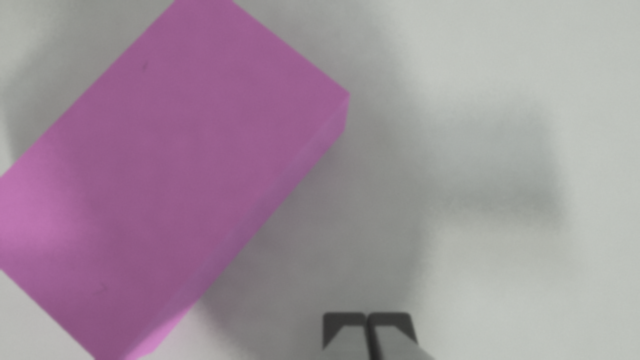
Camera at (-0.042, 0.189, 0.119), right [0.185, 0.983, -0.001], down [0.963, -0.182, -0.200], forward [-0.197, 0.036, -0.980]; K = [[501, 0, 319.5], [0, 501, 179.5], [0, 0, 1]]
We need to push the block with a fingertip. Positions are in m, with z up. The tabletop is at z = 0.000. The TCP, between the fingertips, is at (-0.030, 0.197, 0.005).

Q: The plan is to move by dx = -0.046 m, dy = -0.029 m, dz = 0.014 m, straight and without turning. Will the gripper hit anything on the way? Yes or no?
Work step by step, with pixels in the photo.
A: Path of the gripper's tip: (366, 328) to (190, 134)
Height above the table: 0.005 m to 0.019 m
After 0.025 m, a finger hits the block at (245, 228).
Answer: Yes
